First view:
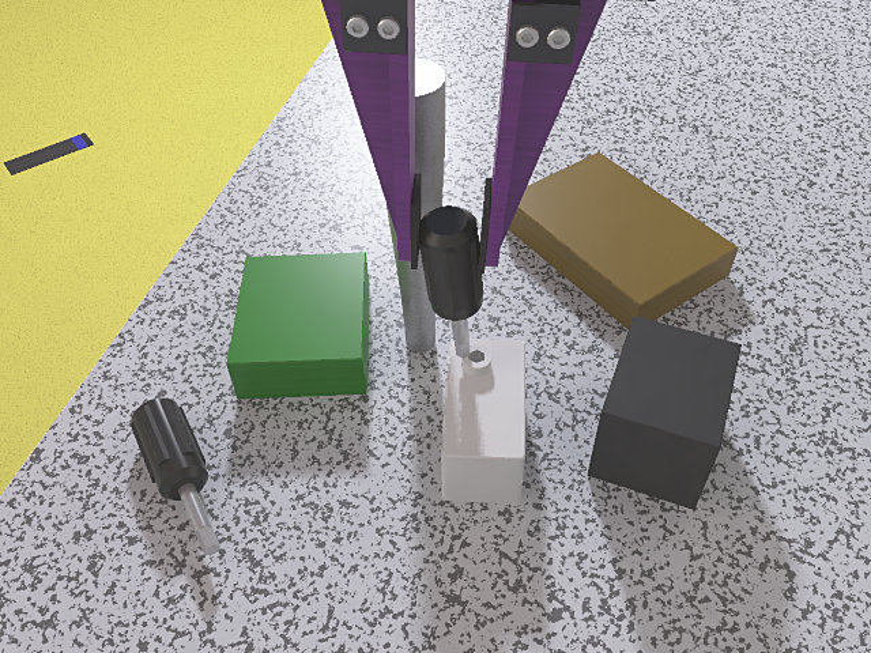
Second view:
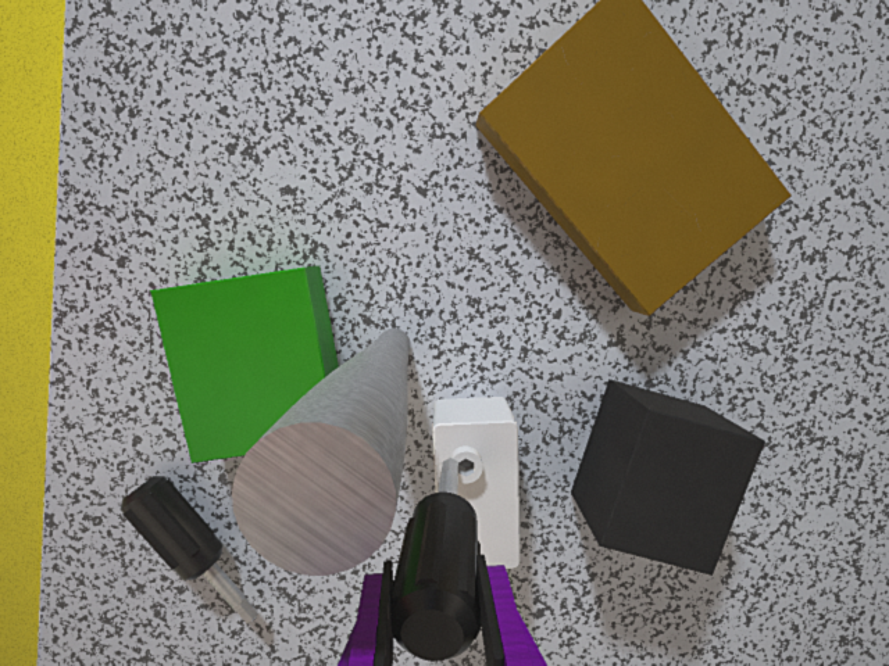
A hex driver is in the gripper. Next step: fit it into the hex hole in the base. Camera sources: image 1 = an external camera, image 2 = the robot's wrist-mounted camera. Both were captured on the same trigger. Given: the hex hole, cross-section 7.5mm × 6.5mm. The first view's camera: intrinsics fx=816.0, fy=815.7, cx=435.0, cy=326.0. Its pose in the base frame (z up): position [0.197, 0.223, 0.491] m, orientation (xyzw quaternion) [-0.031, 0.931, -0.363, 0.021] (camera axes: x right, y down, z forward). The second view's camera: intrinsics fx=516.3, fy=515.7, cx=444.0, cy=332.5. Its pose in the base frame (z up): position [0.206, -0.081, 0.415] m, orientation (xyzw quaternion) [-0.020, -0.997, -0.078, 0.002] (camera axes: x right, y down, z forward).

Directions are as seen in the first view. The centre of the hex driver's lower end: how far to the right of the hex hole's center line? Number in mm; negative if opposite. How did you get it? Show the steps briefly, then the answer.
Tip at (463, 352), hex hole at (476, 356)
Gap along the axis ≈ 0.5 mm
Pushed straight in, it lands at (463, 353)
Its miss has a component of 13.5 px to the left
Scale that way ≈ 2.37 px/mm
Offset = 13.5 / 2.37 = 5.7 mm
So: -5.7

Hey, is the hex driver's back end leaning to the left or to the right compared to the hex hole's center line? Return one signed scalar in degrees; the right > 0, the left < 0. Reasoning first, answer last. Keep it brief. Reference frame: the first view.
Tip at (463, 352)
50 mm back along its center line: (453, 274)
If it were straight, that would be at (464, 265)
The difference has a component of 10.5 px to the left
At about 2.67 px/mm, that's 10.5 / 2.67 = 3.9 mm
Its back end leans asin(3.9 / 50) = 4° that way, so its tip points to the right
So: -4

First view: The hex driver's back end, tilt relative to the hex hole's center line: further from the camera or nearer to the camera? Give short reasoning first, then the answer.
If it were straight, the hex driver would be seen about 41° from end-on
It's seen about 36° from end-on
Its back end leans 41 - 36 = 5° nearer to the camera, so its tip points further from the camera
So: nearer

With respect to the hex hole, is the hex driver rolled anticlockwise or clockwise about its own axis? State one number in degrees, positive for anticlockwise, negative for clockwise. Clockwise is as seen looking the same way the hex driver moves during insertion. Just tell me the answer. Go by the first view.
0

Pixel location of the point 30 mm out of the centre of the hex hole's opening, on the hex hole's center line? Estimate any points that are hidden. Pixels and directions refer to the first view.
(478, 306)

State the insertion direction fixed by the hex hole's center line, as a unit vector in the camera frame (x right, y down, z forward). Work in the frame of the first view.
[0.02, 0.68, 0.74]

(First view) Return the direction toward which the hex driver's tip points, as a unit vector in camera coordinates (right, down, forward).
[0.10, 0.61, 0.79]

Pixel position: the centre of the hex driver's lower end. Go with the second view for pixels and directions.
(450, 465)

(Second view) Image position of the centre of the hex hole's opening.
(466, 467)

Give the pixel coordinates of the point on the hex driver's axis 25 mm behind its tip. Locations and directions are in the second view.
(446, 502)

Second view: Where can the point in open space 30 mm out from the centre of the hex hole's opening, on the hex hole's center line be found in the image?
(470, 506)

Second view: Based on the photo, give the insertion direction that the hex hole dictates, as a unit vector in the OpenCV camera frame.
[-0.01, -0.16, 0.99]

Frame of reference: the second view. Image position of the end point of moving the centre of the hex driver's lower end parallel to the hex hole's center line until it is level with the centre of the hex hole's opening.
(450, 464)

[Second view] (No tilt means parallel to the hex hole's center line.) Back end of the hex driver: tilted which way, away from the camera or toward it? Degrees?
Away from the camera, 5°
